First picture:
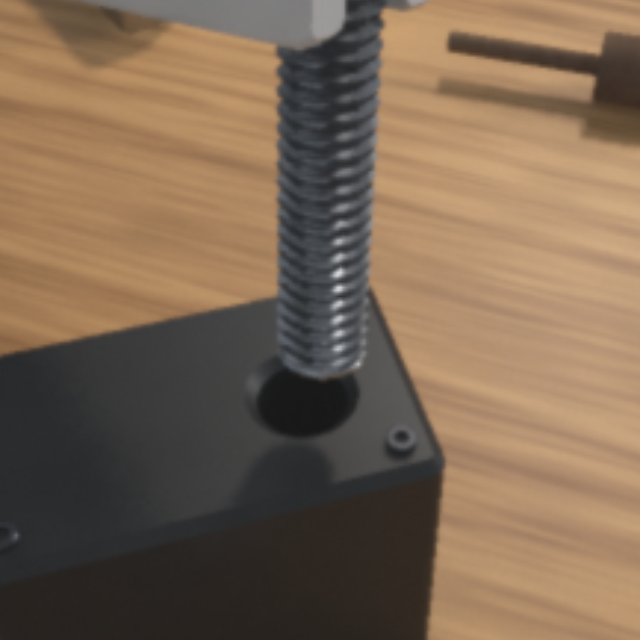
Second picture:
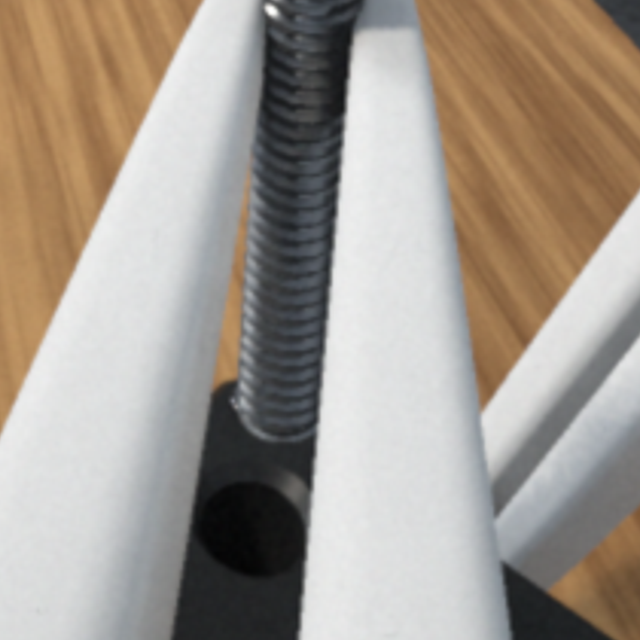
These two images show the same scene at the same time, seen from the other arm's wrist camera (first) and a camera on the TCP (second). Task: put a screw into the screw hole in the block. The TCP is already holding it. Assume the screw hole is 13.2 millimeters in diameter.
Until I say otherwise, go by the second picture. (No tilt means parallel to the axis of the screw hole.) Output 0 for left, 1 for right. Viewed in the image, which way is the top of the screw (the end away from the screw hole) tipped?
0
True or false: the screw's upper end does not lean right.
true
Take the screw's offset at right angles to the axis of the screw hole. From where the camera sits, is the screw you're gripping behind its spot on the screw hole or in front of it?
Behind
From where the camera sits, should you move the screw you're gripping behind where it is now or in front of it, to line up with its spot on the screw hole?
In front
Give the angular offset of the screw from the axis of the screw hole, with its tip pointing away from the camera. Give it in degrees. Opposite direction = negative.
7.8
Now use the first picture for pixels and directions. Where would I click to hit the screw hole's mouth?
x=301, y=393
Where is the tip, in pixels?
x=321, y=353
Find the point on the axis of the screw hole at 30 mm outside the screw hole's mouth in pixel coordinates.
x=293, y=238
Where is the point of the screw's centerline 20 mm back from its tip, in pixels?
x=324, y=223
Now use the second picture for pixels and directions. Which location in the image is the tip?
x=284, y=405
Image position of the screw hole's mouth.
x=256, y=516
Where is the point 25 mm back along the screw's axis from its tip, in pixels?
x=296, y=240
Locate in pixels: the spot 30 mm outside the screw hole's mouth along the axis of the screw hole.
x=317, y=305
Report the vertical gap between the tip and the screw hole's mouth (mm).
12.1
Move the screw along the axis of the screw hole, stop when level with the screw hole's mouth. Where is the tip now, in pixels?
x=261, y=486
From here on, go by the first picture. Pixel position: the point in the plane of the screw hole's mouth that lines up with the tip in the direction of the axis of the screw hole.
x=323, y=410
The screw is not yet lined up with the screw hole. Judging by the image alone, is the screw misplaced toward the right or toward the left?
Toward the right
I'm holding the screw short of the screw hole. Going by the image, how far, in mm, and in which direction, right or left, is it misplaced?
2.9 mm, right
